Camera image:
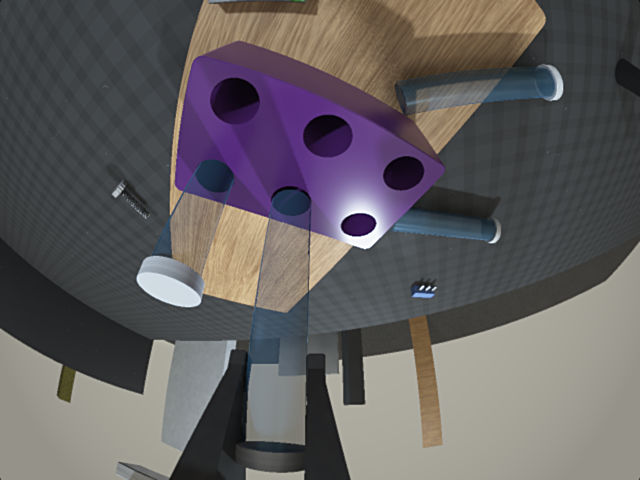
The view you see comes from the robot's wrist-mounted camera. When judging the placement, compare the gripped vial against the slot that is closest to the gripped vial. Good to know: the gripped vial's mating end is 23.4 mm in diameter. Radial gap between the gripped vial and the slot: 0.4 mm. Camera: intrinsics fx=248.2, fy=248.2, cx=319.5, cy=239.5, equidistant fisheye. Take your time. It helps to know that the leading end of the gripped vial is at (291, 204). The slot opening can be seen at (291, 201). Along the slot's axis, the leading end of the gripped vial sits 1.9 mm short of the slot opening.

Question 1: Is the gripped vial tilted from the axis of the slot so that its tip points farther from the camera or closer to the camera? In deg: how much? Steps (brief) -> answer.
Tip at (291, 204)
50 mm back along its center line: (283, 278)
If it were straight, that would be at (283, 278)
The difference has a component of 0.0 px closer to the camera
At about 1.07 px/mm, that's 0.0 / 1.07 = 0.0 mm
Its back end leans asin(0.0 / 50) = 0° that way
So: 0°
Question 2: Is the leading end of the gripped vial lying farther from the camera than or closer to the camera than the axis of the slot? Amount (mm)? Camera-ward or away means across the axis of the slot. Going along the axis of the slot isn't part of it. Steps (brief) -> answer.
Tip at (291, 204), slot at (291, 201)
Gap along the axis ≈ 1.9 mm
Pushed straight in, it lands at (291, 201)
Its miss has a component of 0.0 px farther from the camera
Scale that way ≈ 1.24 px/mm
Offset = 0.0 / 1.24 = 0.0 mm
So: 0.0 mm
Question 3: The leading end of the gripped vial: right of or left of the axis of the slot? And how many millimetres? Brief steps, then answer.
Tip at (291, 204), slot at (291, 201)
Gap along the axis ≈ 1.9 mm
Pushed straight in, it lands at (291, 201)
Its miss has a component of 0.9 px right
Scale that way ≈ 1.68 px/mm
Offset = 0.9 / 1.68 = 0.5 mm
So: right, 0.5 mm
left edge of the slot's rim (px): (271, 199)
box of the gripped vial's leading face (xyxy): [274, 190, 309, 216]
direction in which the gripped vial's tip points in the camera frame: [0.00, -0.78, 0.63]
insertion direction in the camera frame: [0.00, -0.78, 0.63]
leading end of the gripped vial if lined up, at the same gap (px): (290, 203)
